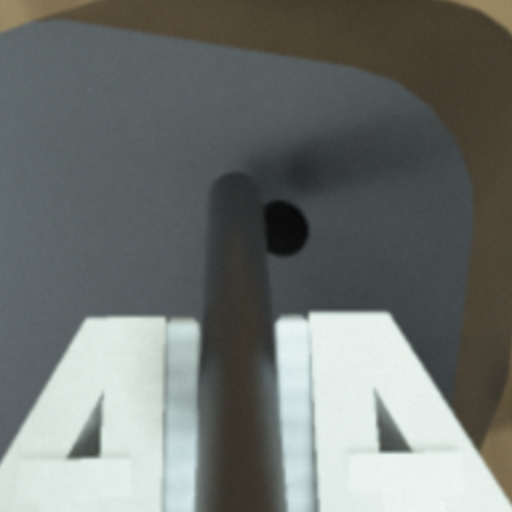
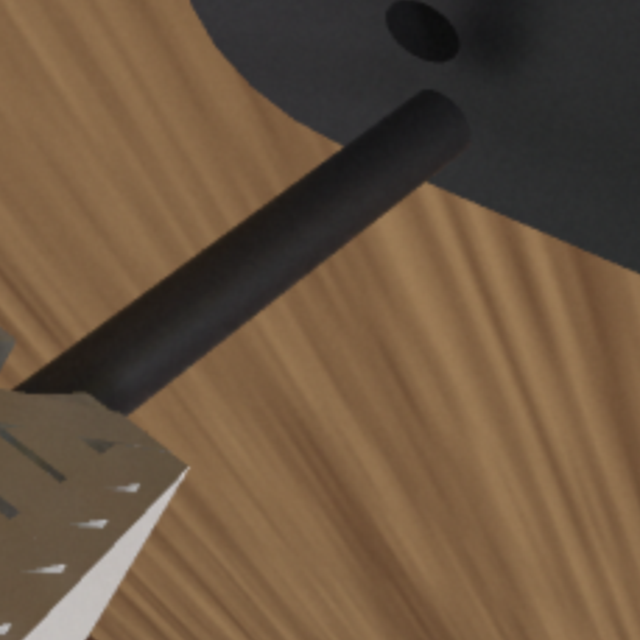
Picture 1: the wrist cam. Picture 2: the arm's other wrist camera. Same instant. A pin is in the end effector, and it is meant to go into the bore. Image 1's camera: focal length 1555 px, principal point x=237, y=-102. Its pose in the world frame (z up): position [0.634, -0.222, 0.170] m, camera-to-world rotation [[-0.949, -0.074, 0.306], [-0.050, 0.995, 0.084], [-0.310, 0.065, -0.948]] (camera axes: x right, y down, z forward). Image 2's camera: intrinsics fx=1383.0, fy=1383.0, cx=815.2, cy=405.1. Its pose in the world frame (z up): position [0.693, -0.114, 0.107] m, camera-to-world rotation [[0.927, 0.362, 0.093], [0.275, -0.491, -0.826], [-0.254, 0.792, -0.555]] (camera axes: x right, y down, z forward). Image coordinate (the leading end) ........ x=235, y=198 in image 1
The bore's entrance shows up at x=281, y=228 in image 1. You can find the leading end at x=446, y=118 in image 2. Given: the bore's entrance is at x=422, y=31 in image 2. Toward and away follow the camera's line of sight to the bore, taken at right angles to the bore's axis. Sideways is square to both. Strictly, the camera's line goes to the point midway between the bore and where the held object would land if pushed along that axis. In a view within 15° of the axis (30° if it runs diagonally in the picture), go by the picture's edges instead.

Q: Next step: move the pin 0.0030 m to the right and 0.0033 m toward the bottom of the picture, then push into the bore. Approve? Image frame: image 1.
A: Not yet. Swing the pin's back end 18° to the left, pivoting on its leading end. Then make that move, and slide it straight in.
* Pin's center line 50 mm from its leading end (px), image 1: x=239, y=466
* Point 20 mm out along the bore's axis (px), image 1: x=204, y=300
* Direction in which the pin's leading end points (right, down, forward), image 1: [-0.01, -0.09, 1.00]
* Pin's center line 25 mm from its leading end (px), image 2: x=135, y=354
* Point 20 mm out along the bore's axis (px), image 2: x=276, y=259
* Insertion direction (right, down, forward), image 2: [0.25, -0.79, 0.56]
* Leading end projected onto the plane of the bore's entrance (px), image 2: x=466, y=83
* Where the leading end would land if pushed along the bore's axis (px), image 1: x=247, y=188

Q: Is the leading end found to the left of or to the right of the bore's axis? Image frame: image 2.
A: Right

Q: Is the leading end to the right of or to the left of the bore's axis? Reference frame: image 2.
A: Right

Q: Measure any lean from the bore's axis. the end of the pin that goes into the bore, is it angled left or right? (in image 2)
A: right

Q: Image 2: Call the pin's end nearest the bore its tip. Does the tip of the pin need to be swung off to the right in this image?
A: No.
